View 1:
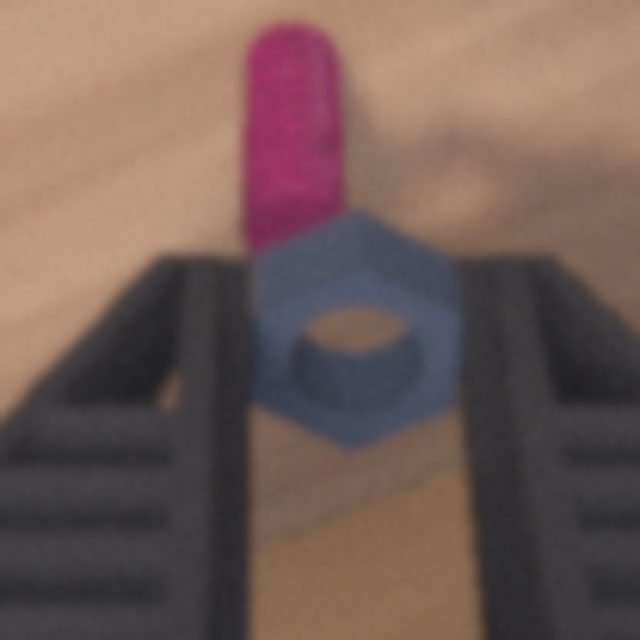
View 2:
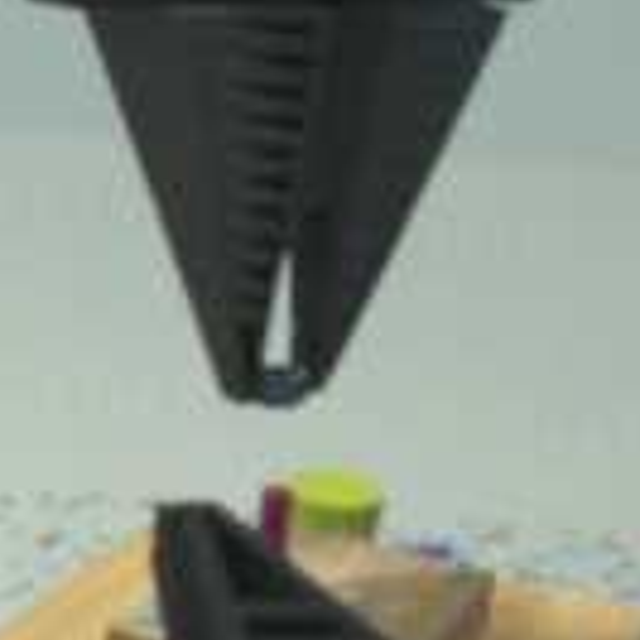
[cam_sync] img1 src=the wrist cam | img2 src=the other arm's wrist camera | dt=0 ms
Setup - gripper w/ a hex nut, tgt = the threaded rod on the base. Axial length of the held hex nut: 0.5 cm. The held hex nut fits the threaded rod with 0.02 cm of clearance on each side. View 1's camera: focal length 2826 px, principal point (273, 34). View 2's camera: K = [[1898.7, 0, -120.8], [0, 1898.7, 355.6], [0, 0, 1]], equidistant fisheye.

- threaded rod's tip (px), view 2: (277, 490)
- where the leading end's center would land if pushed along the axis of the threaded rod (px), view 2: (268, 476)
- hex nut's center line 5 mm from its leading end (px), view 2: (277, 372)
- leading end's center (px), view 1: (353, 298)
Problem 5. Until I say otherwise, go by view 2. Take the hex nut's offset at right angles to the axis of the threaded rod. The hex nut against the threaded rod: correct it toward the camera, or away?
toward the camera
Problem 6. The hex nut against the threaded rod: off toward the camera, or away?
away
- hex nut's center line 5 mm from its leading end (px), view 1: (355, 360)
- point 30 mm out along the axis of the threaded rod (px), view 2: (292, 322)
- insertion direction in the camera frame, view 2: [-0.02, 0.96, 0.29]
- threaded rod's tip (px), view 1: (293, 231)
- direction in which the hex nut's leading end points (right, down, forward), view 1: [0.00, -0.51, 0.86]
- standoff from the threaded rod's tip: 14 mm
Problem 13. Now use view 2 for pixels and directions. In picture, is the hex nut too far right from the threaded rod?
No
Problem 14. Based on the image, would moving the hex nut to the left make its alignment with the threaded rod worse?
Yes
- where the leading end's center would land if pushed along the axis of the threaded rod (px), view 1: (346, 140)
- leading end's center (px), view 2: (275, 399)
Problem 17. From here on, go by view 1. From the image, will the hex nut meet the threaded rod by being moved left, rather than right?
Yes
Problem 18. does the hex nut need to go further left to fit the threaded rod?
yes
